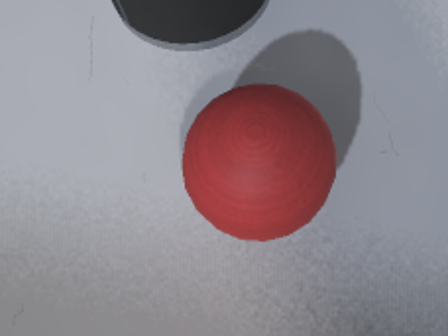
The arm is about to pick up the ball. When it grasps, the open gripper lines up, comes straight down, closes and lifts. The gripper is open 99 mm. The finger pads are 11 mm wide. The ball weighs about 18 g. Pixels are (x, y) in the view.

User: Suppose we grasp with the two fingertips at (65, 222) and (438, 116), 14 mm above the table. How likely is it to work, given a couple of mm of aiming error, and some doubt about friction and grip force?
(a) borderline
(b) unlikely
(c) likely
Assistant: c
